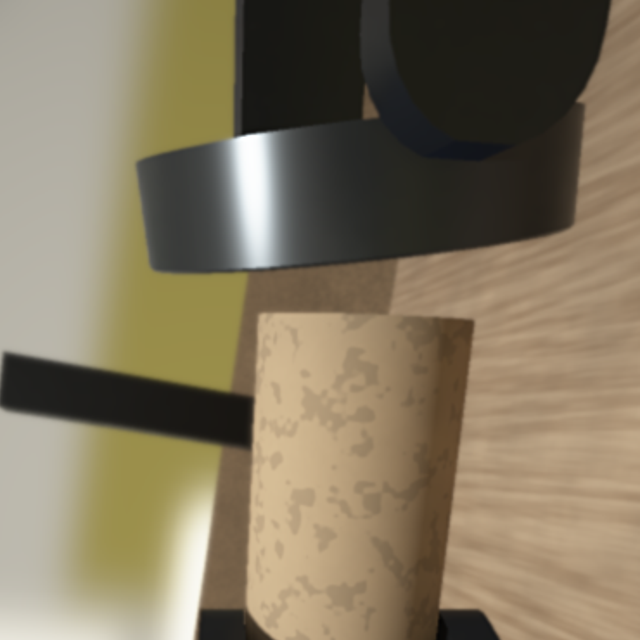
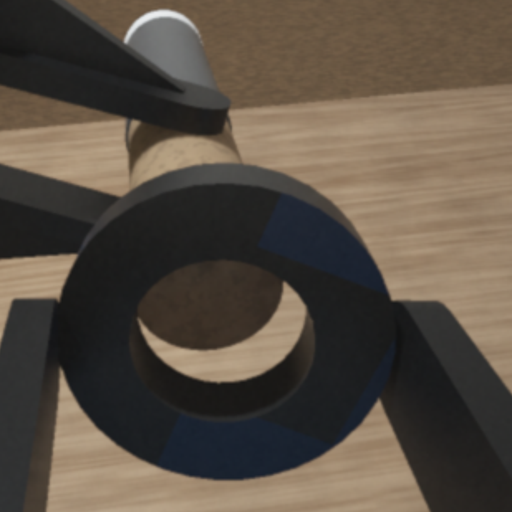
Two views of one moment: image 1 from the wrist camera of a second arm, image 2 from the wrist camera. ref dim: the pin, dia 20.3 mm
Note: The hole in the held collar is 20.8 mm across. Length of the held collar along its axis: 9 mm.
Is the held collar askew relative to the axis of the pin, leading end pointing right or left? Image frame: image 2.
right
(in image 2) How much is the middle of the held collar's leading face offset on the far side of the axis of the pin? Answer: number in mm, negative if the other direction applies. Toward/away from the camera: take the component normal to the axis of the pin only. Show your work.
Image 2: leading end at (220, 310), pin at (207, 291)
Image 1: leading end at (351, 246), pin at (364, 317)
Let g be the gap along the axis, d the offset away from image 2's camera, and s the offset to the right in image 2
s ≈ 1.2 mm
In image 2 it looks 2.6 mm out along the axis: 0.58 g + 0.82 d - 0.01 s = 2.6
In image 1 it looks 6.3 mm out along the axis: 1.0 g - 0.02 d - 0.02 s = 6.3
Solving: g = 6.3 mm, d = -1.3 mm
So: -1.3
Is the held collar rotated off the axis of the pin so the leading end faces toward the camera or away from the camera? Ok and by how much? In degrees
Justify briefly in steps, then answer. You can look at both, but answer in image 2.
If it were straight, the held collar would be seen about 37° from end-on
It's seen about 26° from end-on
Its tail end leans 37 - 26 = 11° toward the camera, so its leading end points away from the camera
So: away, 11 degrees
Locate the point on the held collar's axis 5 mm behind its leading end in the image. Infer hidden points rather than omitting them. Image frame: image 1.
(349, 187)
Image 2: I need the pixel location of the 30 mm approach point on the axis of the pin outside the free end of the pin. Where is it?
(240, 467)
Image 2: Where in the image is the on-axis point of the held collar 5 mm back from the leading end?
(220, 329)
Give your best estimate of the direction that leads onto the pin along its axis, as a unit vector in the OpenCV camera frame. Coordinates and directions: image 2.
[-0.02, -0.52, 0.85]
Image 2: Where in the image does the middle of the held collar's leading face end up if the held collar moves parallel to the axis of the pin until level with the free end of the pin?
(214, 282)
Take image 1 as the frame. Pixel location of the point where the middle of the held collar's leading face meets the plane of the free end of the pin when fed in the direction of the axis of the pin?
(345, 317)
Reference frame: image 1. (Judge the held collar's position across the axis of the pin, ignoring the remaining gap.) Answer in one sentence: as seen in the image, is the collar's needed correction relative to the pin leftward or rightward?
Its needed correction is rightward.
